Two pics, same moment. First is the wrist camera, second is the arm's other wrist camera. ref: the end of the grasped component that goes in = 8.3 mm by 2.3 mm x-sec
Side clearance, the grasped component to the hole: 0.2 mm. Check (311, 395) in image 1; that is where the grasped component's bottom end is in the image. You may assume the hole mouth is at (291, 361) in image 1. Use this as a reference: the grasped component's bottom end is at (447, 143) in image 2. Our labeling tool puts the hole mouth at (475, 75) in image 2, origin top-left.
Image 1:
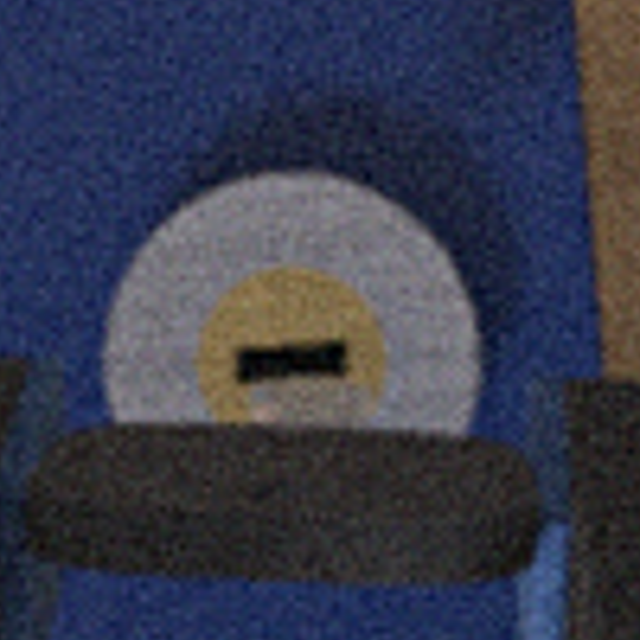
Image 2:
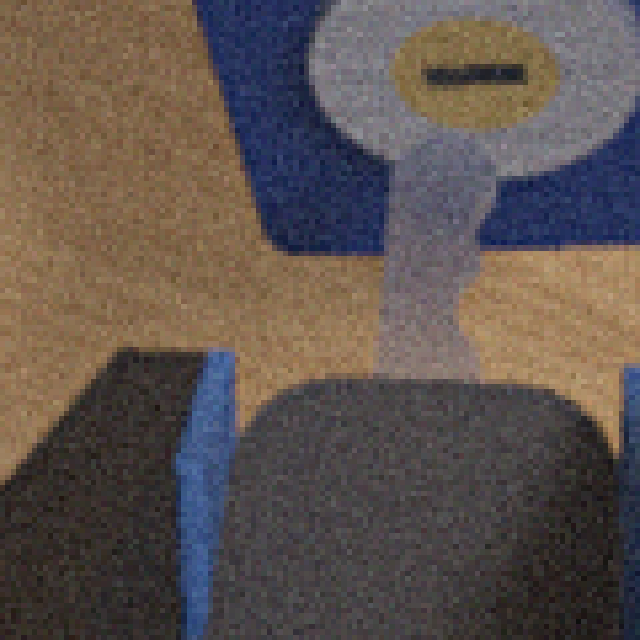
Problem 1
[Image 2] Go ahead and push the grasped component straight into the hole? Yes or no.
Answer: No. Roll the grasped component 6 deg counterclockwise, as seen from its back end. Shift the grasped component 1.9 mm right and 1.1 mm to the far side. Then push it straight in.
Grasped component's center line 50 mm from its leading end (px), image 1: (274, 546)
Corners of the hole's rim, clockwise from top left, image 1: (232, 347), (348, 338), (350, 375), (235, 384)
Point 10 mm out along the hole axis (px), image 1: (284, 380)
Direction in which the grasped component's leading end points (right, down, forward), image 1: [0.01, 0.03, 1.00]
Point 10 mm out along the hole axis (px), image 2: (469, 168)
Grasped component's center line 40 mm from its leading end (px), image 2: (416, 607)
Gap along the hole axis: 8.5 mm
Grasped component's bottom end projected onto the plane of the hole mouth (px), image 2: (452, 65)
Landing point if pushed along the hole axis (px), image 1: (316, 378)
